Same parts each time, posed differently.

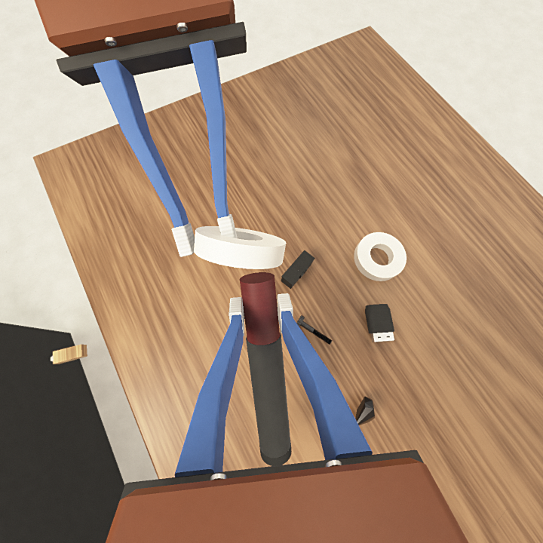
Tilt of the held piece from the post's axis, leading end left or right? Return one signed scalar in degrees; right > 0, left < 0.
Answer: -14

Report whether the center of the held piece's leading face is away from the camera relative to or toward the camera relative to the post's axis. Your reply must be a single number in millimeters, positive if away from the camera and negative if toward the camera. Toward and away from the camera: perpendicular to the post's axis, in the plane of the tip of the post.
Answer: 5.2

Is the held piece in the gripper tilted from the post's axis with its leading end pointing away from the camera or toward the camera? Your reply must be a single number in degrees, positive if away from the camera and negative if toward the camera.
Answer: 2

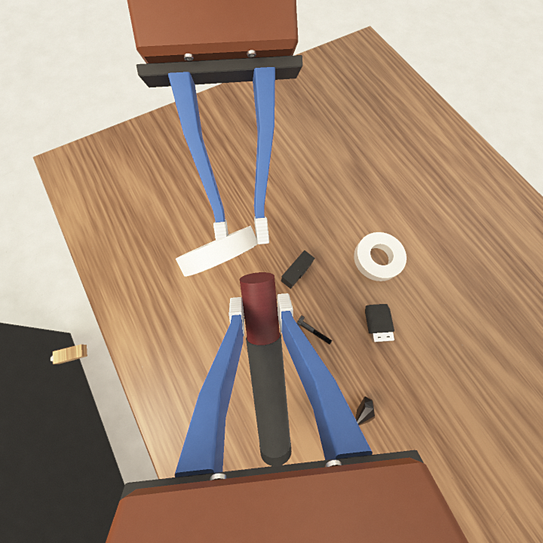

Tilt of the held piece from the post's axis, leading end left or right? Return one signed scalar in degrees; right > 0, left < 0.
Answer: 17

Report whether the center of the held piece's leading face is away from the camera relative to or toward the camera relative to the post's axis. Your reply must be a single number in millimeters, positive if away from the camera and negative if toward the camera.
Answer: 24.8

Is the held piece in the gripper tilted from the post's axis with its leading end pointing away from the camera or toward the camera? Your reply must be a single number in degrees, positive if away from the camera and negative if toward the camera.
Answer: -6

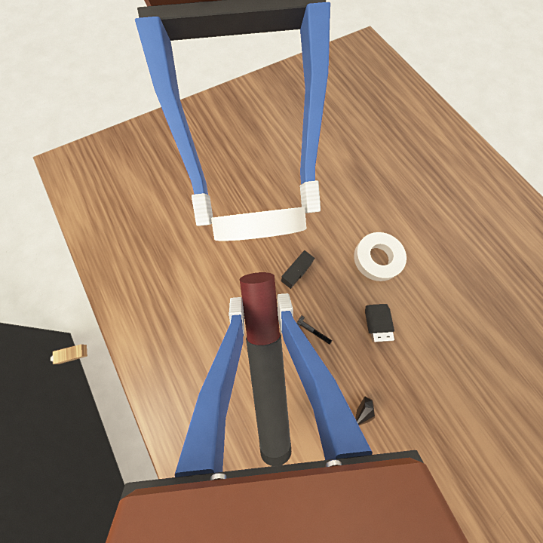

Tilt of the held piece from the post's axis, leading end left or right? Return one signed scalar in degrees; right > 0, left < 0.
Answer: 1

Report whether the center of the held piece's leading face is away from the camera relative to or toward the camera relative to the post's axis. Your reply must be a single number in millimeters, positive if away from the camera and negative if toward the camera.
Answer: 0.9

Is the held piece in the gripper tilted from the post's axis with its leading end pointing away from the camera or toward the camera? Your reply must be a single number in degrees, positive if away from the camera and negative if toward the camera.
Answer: -4

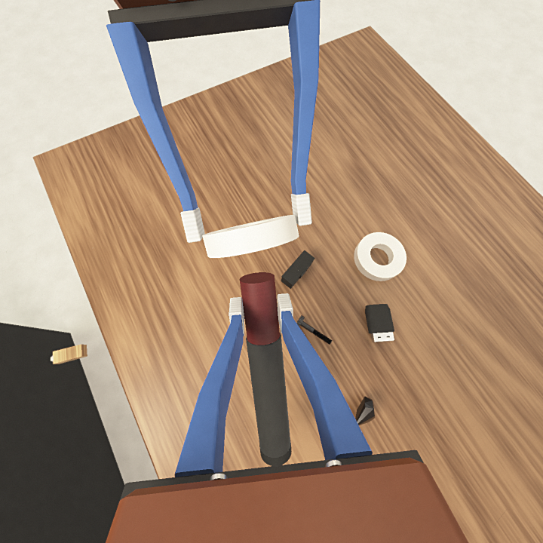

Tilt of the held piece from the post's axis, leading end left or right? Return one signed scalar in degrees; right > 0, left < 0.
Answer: 7

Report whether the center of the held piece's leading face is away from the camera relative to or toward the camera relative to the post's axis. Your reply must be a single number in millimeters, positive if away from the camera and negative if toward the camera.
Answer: -1.9

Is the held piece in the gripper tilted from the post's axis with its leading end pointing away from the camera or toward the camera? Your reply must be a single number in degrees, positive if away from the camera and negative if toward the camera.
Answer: -4

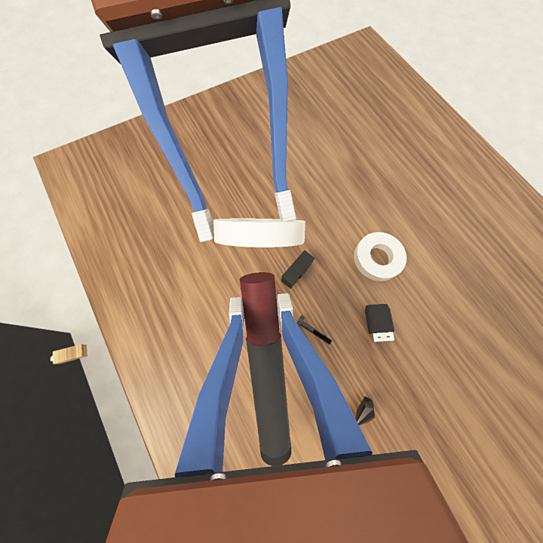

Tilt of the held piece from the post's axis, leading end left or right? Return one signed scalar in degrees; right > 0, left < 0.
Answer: -6

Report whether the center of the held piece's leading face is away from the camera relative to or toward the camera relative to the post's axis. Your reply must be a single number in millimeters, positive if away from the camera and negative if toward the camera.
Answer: 4.2

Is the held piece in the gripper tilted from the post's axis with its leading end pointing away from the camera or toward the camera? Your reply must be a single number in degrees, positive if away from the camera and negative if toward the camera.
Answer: -3

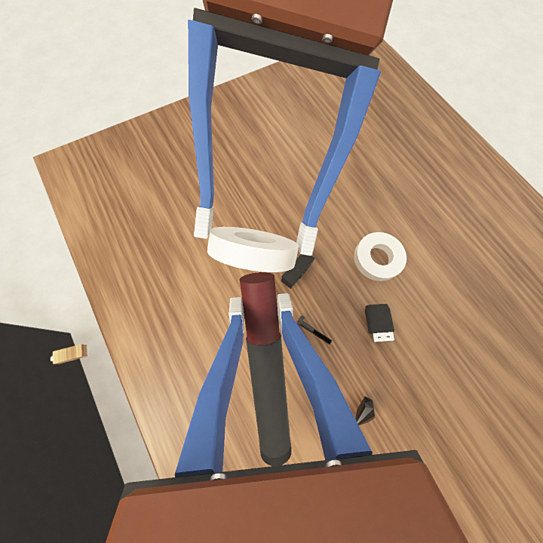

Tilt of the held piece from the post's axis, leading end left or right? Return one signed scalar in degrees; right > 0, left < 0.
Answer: -16

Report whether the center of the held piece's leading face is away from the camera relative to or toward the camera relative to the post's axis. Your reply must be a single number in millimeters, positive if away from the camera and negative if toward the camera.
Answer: 5.0

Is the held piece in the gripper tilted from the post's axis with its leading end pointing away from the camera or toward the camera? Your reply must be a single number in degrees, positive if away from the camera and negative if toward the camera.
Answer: 2

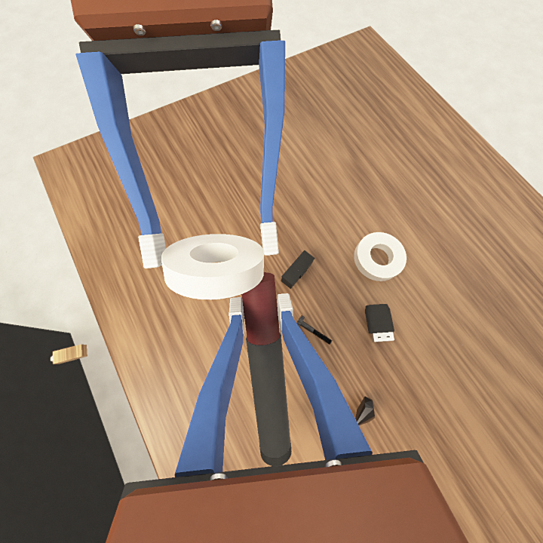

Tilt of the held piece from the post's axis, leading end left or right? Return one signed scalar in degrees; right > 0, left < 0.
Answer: -5

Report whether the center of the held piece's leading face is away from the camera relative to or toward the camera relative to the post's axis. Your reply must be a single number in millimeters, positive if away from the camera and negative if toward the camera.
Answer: -9.8

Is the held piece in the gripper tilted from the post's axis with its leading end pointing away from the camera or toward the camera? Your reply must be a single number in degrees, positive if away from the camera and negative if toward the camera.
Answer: 13

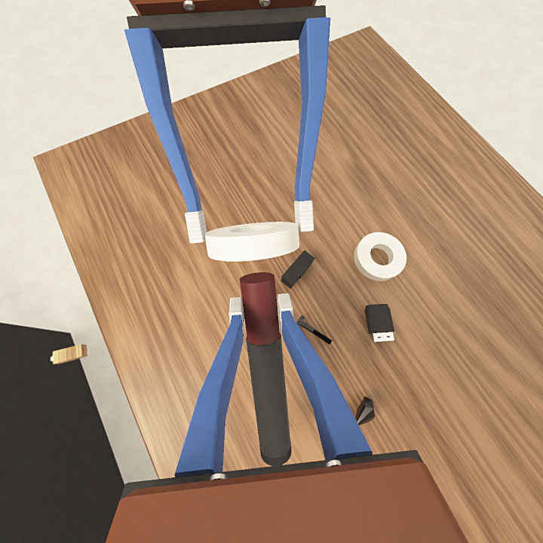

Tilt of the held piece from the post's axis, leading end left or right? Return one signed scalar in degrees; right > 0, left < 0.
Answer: 0

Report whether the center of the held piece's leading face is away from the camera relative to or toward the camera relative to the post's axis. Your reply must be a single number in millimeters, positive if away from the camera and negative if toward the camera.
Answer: 0.0

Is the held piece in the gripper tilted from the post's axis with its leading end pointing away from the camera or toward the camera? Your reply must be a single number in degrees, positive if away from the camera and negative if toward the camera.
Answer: 0
